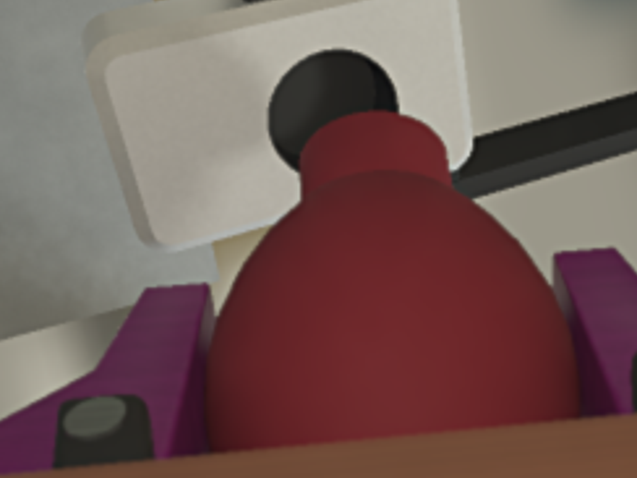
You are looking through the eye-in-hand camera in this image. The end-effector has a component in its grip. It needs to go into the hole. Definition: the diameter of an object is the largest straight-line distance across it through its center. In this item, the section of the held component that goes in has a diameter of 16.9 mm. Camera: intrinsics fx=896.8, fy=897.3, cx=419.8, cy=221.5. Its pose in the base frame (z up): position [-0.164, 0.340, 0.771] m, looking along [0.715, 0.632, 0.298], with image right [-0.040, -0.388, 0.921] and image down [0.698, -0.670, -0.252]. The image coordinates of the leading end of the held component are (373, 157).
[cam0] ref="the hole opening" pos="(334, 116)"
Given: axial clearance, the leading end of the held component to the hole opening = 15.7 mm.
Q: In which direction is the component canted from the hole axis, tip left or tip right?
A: right
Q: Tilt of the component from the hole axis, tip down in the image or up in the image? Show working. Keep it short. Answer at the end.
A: Tip at (373, 157)
30 mm back along its center line: (394, 405)
If it were straight, that would be at (485, 273)
The difference has a component of 147.2 px down in the image
At about 9.38 px/mm, that's 147.2 / 9.38 = 15.7 mm
Its rear end leans asin(15.7 / 30) = 32° that way, so its tip points up in the image
=> up
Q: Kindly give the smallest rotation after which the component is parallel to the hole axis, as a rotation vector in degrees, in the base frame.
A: [-15, 6, -30]
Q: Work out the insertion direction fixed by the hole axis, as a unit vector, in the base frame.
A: [0.34, 0.94, 0.01]
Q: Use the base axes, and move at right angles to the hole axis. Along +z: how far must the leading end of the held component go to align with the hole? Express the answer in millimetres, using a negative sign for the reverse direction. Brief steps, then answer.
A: Move right ≈ 0.1 mm, along [0.09, -0.05, 0.99]
Move down in the image ≈ 0.0 mm, along [0.93, -0.34, -0.10]
z: 0.1 × 0.99 + 0.0 × -0.1 = 0.1 mm
=> 0.1
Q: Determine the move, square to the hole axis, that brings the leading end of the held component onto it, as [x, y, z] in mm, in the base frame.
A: [0.0, 0.0, 0.1]
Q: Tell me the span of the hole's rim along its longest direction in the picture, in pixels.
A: 132
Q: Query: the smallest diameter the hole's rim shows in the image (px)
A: 122
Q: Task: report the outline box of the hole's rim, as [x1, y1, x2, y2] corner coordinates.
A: [269, 51, 396, 178]
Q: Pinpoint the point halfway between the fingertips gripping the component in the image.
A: (386, 312)
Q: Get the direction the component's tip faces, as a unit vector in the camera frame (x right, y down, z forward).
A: [-0.10, -0.83, 0.55]
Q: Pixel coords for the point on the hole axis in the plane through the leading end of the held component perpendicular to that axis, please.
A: (374, 157)
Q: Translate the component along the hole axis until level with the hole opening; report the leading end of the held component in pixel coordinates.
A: (334, 116)
